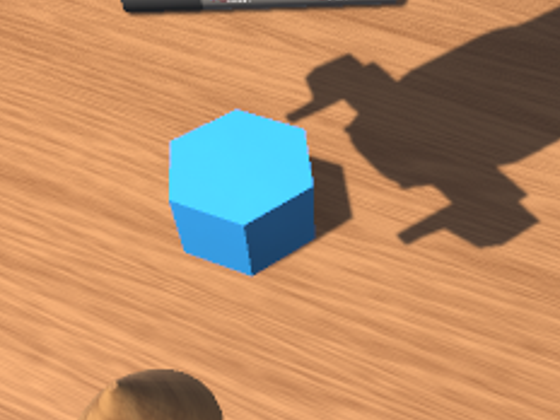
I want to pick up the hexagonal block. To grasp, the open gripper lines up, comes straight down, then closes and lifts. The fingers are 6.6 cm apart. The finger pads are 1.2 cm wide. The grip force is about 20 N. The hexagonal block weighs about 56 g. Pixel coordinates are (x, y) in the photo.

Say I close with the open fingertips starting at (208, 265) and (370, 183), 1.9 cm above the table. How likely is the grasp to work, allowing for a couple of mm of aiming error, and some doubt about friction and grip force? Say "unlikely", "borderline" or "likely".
borderline
